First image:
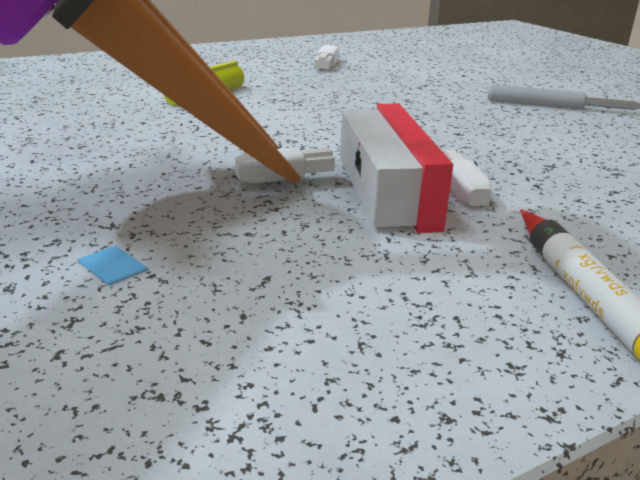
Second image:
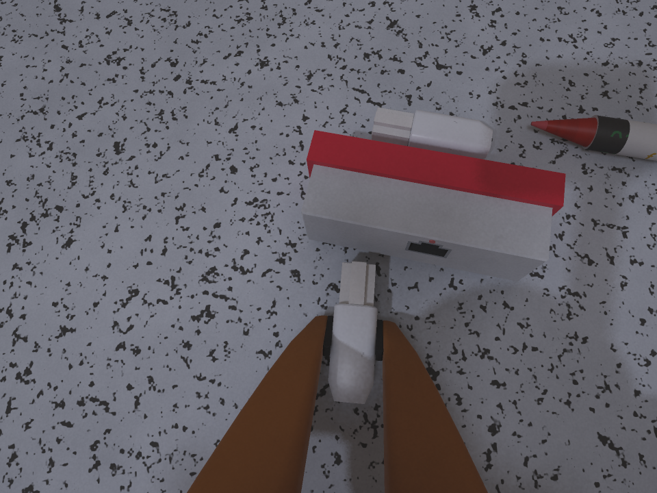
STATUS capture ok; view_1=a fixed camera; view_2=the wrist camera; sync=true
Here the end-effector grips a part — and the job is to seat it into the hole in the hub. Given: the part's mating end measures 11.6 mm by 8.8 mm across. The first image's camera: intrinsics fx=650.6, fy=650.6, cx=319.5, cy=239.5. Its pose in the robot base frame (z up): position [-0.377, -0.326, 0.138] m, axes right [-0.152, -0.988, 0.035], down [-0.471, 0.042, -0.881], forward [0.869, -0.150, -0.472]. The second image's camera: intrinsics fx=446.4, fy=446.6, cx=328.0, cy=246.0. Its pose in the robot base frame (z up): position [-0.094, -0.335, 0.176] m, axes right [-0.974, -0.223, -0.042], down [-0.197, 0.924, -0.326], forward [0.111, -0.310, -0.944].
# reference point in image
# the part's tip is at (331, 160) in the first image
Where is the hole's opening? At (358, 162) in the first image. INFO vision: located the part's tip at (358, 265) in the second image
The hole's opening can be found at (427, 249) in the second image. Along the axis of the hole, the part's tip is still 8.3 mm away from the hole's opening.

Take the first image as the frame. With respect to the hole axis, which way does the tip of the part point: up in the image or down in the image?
Up

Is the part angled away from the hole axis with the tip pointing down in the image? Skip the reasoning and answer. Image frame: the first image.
No

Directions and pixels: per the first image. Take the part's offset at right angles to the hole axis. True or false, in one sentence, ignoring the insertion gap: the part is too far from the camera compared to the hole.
True, it is too far from the camera.

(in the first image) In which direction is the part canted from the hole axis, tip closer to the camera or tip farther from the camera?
Farther

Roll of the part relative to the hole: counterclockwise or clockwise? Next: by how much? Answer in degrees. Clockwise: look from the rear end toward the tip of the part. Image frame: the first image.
0°

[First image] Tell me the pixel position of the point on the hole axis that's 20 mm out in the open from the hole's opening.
(314, 163)

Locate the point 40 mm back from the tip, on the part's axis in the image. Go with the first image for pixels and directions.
(249, 167)

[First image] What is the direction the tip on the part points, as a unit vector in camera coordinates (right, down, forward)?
[0.96, -0.12, 0.26]

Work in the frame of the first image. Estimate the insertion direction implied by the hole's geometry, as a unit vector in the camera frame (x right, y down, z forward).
[0.99, -0.04, 0.15]

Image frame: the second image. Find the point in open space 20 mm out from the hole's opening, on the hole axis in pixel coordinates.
(418, 307)

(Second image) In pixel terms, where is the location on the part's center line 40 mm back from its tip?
(350, 383)

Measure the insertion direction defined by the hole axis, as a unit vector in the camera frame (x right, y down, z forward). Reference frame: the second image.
[0.22, -0.92, 0.31]

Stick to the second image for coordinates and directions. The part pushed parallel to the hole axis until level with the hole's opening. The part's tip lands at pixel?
(363, 244)

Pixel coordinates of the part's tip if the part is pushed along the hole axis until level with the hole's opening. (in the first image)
(348, 159)

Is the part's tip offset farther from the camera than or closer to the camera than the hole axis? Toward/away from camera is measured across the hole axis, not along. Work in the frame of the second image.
Farther
